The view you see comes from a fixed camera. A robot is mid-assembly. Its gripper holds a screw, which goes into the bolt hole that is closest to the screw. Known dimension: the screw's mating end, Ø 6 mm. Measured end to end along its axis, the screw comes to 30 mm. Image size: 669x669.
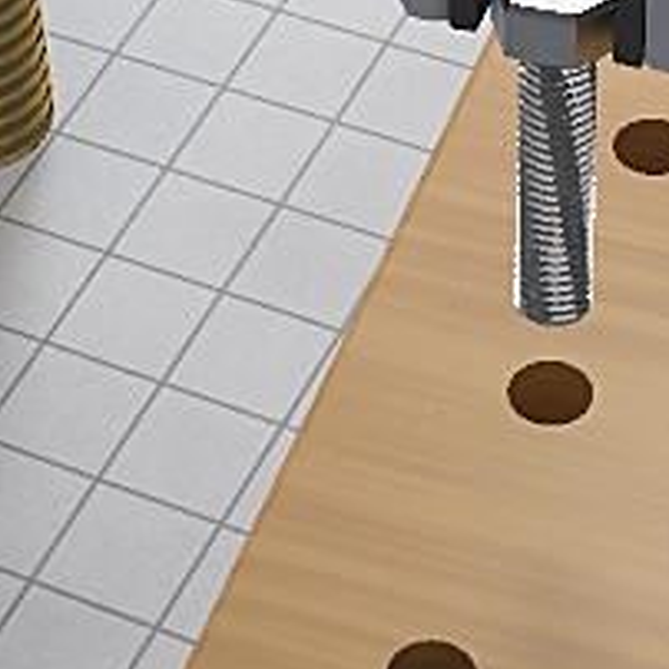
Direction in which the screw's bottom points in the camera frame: [0.04, 0.84, 0.55]

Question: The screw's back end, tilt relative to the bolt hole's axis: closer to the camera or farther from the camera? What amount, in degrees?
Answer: 10 degrees farther

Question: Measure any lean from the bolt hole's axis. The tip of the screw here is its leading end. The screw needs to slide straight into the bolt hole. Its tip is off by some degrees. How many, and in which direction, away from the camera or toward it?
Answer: 10 degrees, toward the camera.
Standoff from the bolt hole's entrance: 10.7 mm
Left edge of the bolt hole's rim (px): [507, 391]
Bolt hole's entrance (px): [550, 392]
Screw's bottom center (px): [553, 305]
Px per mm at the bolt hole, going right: 12.5
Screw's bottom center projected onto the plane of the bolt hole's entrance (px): [551, 394]
